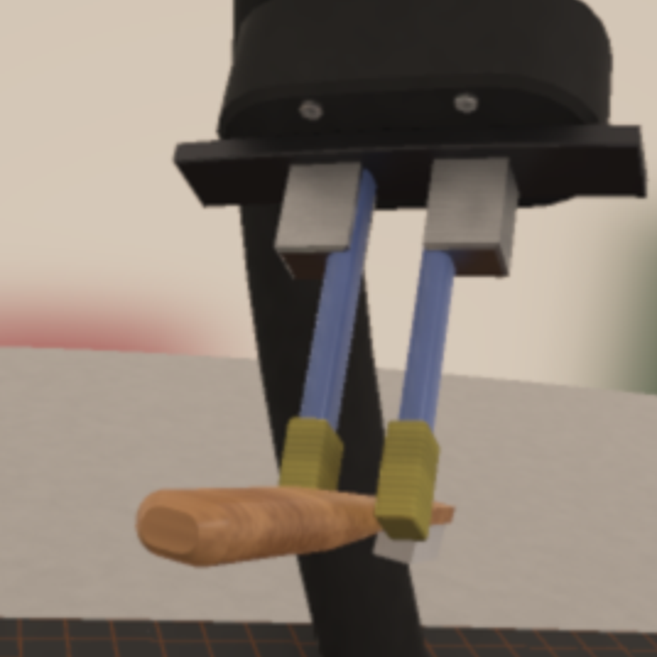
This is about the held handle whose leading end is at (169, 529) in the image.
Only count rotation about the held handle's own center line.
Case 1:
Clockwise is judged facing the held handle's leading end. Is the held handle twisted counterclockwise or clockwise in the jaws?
clockwise
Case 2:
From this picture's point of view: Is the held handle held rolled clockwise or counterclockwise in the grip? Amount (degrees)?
12° clockwise
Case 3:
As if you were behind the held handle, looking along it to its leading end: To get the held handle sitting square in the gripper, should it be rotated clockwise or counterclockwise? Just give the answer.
clockwise
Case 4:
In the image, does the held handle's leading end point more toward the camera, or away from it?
toward
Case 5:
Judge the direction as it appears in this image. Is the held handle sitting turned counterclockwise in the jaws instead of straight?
no
